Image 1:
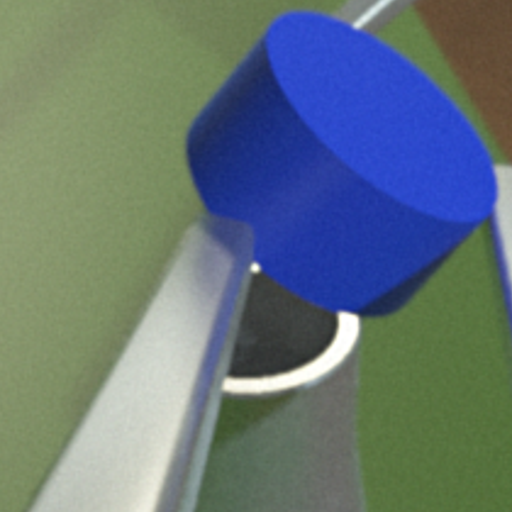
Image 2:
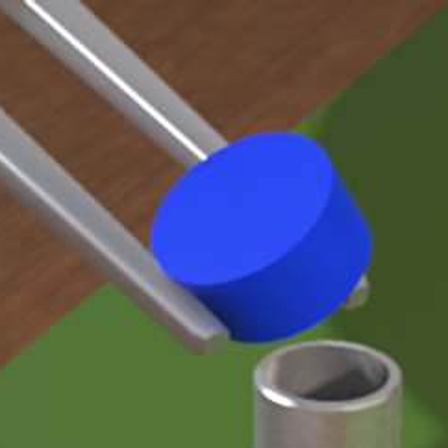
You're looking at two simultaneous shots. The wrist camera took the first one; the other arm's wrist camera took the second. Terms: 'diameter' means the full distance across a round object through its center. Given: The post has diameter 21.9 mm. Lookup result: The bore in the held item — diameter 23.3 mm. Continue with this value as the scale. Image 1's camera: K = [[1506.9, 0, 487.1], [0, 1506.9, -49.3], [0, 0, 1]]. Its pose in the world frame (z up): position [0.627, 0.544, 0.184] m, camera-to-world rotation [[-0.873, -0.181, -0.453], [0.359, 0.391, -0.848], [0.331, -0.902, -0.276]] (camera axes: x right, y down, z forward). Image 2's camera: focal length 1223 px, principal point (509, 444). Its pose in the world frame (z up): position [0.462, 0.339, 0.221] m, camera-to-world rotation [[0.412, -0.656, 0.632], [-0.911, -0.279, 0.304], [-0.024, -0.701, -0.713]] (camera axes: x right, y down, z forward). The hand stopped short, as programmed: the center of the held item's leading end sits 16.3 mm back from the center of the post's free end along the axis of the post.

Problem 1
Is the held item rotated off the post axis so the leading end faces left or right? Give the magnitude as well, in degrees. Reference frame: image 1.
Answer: 34° left
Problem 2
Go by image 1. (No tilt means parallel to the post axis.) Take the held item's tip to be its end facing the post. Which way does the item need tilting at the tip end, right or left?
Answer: Right
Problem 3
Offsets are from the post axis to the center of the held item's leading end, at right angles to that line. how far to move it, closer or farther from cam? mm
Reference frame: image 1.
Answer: farther, 4 mm
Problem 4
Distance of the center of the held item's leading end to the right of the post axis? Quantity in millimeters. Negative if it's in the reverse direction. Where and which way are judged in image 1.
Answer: 5
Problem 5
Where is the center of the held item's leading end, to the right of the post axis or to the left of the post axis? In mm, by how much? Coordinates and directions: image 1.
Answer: 5 mm right
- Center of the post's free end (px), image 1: (251, 322)
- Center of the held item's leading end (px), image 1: (302, 209)
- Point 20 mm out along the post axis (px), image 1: (255, 149)
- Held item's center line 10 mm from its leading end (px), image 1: (366, 135)
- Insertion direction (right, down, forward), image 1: [-0.08, 0.92, 0.39]
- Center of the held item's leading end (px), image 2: (285, 269)
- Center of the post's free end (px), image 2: (329, 372)
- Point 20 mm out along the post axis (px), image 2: (331, 245)
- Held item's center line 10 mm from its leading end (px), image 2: (251, 221)
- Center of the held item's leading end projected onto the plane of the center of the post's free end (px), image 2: (285, 371)
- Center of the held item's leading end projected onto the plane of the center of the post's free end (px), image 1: (297, 349)
